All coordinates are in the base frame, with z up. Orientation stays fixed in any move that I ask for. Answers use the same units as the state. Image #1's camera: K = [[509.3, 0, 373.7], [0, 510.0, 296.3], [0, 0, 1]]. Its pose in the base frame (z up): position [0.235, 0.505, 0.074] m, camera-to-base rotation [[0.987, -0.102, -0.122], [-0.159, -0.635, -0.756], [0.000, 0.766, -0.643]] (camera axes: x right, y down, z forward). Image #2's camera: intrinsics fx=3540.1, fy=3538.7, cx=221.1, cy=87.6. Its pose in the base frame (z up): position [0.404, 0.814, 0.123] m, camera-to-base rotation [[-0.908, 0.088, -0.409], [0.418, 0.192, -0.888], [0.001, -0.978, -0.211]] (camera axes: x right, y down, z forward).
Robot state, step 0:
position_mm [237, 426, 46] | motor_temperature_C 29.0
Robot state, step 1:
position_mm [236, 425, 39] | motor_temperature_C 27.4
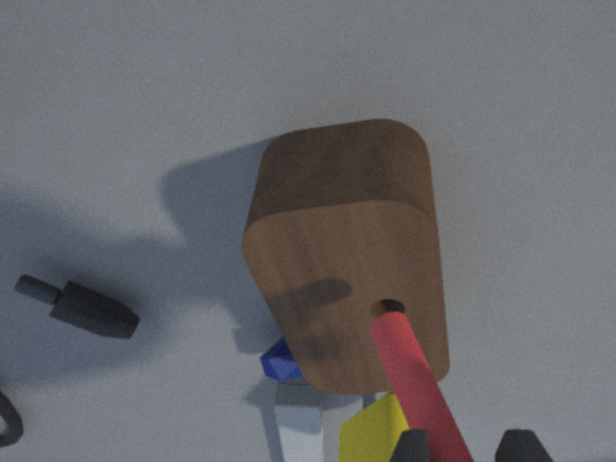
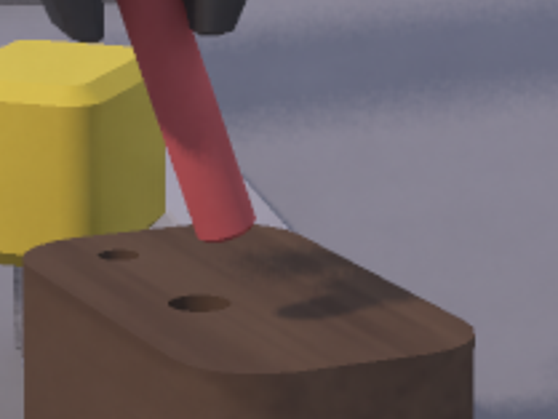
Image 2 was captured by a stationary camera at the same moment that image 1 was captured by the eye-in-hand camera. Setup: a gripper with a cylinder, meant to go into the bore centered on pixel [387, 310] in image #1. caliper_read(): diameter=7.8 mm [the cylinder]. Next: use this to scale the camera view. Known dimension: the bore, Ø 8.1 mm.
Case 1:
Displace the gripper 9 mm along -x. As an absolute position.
[227, 425, 39]
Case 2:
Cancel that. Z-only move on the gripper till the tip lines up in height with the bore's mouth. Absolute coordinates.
[236, 425, 27]
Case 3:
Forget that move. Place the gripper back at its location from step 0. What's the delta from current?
[1, 1, 7]
